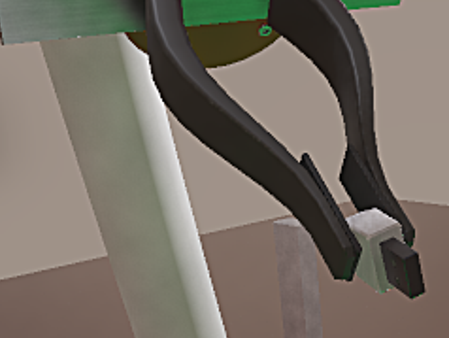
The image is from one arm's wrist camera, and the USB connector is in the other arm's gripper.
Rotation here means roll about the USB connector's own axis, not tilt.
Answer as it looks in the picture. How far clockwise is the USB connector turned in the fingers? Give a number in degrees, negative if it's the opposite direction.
-10.0
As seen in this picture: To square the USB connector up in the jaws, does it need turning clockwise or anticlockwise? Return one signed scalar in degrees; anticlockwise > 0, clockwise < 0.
-10.0
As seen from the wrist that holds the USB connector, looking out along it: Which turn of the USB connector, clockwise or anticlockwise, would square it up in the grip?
Anticlockwise
